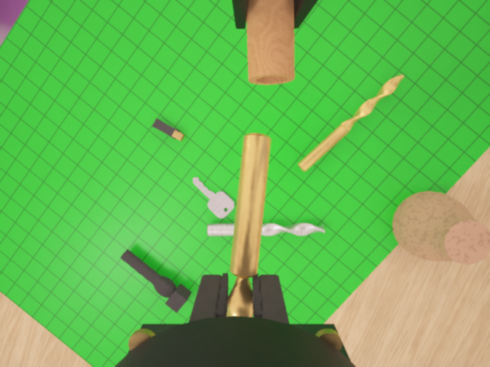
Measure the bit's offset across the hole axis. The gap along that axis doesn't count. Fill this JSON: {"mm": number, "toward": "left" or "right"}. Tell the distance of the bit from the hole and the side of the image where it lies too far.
{"mm": 6, "toward": "left"}
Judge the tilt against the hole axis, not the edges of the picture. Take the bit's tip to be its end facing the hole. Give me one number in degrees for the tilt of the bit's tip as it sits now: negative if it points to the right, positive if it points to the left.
-7°
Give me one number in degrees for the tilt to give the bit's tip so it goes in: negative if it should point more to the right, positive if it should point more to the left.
+7°
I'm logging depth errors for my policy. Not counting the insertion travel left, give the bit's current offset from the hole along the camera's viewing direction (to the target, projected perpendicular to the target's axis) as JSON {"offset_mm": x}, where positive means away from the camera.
{"offset_mm": -5}
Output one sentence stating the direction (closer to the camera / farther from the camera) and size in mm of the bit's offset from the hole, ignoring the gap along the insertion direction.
The bit is 5 mm closer to the camera.
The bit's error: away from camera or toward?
Toward the camera.
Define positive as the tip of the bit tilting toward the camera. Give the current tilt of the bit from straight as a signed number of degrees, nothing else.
-8
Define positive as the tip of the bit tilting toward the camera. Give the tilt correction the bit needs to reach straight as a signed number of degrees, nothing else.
8
